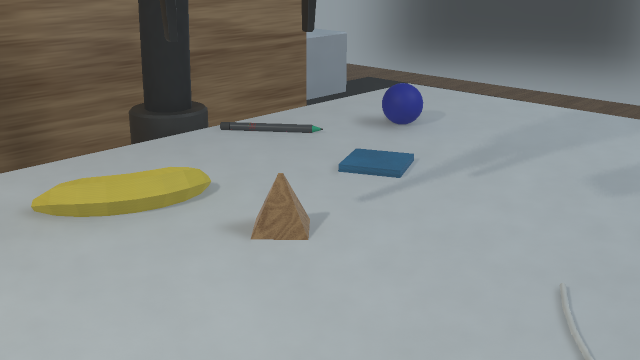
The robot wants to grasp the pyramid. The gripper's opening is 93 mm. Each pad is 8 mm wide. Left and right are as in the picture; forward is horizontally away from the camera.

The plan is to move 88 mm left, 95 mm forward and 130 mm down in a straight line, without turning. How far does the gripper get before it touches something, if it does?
About 167 mm
